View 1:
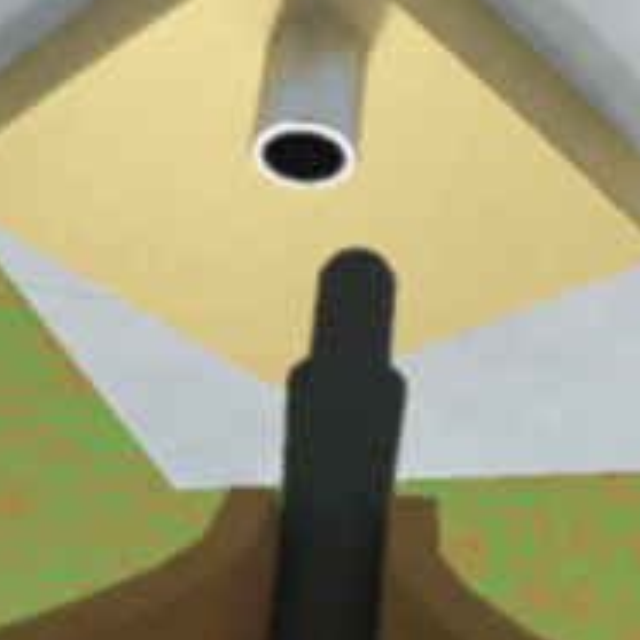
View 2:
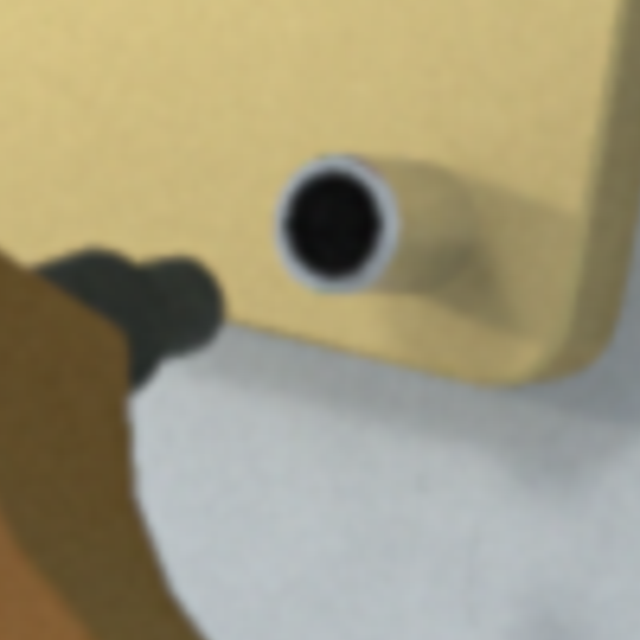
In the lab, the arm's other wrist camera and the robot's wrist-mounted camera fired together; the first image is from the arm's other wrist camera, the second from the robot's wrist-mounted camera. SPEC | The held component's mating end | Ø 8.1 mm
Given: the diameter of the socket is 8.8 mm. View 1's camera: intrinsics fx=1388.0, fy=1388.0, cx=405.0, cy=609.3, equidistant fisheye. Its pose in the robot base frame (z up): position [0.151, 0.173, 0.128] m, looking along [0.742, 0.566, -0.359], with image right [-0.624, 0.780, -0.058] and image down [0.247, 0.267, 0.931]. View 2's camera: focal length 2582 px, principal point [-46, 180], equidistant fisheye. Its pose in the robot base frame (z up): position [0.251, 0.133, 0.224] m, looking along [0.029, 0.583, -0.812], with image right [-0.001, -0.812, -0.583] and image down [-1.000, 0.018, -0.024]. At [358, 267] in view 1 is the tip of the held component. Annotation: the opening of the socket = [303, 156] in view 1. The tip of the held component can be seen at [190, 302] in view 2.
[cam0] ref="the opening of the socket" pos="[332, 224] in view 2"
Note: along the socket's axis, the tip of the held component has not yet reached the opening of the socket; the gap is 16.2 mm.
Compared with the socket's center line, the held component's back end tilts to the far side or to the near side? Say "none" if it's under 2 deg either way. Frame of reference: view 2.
Near side
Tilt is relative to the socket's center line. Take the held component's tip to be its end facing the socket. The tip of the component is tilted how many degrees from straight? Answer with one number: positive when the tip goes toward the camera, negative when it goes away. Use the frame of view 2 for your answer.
-4°
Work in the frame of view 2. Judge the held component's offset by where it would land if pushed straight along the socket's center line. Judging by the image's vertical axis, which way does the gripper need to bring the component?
Up
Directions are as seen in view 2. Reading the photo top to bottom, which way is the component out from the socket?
Toward the bottom
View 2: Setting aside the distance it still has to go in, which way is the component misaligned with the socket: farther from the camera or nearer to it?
Farther
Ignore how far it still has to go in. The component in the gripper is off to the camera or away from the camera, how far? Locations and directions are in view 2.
Away from the camera, 4 mm.
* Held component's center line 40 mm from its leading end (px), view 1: [325, 617]
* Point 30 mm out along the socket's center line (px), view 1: [274, 391]
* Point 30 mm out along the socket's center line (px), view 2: [147, 220]
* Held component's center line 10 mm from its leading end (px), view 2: [132, 316]
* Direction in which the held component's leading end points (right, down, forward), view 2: [0.52, -0.07, 0.85]
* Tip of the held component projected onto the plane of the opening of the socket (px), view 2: [287, 299]
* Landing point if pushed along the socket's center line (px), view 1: [370, 146]
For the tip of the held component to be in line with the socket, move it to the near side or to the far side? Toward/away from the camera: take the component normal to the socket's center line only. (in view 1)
Far side
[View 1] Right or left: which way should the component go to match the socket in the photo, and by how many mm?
Left, 7 mm
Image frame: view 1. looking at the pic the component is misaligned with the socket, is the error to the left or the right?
to the right
